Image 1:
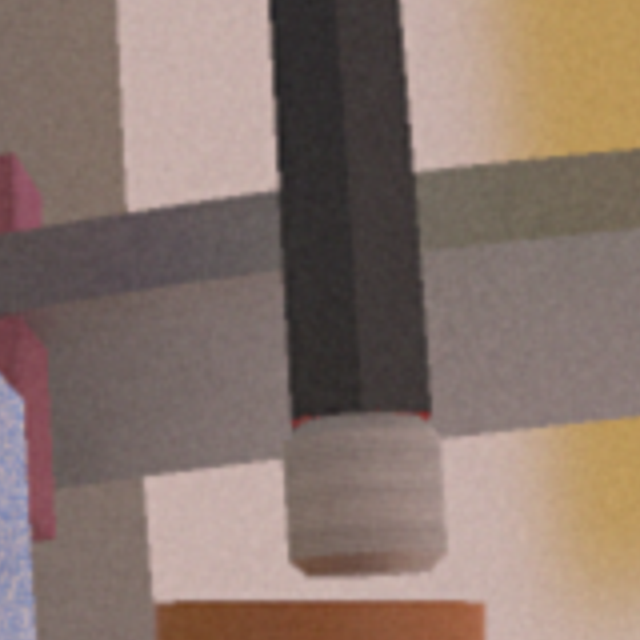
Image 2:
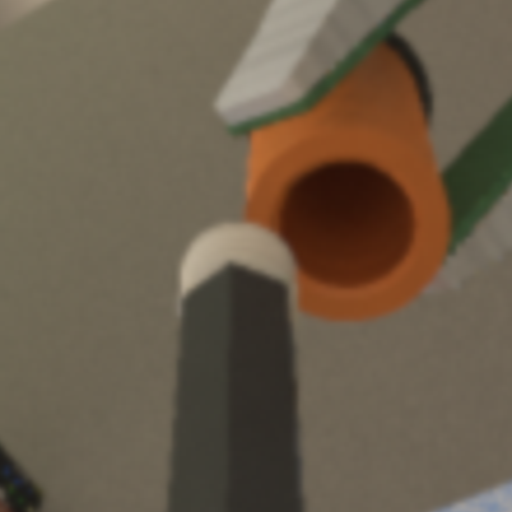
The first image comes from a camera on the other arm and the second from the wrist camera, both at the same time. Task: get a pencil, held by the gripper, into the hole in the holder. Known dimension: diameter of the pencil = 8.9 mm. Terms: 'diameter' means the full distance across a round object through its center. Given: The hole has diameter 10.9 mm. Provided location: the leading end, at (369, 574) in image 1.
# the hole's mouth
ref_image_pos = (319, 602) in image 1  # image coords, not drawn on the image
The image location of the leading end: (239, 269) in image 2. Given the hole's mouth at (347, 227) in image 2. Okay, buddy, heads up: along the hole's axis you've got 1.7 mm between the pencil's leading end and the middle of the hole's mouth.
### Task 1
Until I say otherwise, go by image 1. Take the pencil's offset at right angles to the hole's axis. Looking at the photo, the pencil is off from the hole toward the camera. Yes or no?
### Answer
No
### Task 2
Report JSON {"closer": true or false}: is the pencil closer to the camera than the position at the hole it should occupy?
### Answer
{"closer": false}
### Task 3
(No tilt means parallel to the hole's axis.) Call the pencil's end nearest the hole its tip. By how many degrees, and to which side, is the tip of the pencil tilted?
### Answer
3° to the right
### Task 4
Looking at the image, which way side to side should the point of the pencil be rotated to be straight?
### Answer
Left
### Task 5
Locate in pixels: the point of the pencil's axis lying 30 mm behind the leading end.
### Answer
(337, 67)
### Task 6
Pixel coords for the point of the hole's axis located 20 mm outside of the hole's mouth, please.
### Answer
(319, 209)
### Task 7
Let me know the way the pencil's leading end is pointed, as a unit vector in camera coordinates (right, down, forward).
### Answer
[0.06, 1.00, -0.02]
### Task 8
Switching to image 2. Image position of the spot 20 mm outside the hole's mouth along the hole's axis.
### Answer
(355, 324)
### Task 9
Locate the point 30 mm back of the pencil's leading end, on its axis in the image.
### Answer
(238, 459)
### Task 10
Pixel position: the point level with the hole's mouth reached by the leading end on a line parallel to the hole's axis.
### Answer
(239, 262)
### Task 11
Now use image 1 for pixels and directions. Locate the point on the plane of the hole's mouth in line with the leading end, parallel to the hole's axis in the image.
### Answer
(369, 605)
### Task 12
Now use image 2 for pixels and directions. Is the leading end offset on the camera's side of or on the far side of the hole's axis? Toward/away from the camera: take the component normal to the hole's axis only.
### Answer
Far side
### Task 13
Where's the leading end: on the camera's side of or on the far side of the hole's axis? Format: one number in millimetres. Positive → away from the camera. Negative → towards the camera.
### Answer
3.1
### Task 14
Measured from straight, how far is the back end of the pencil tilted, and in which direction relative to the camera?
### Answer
3°, away from the camera
